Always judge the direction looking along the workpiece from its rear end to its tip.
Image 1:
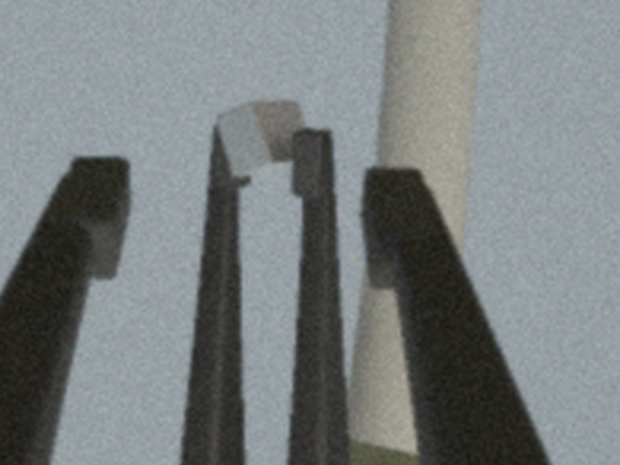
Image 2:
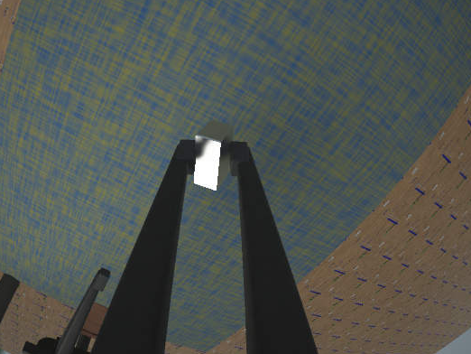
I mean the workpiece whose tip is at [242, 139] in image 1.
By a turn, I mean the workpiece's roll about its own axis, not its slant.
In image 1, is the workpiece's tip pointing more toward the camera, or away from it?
toward
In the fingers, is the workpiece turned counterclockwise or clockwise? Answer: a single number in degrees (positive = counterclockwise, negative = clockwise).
-23
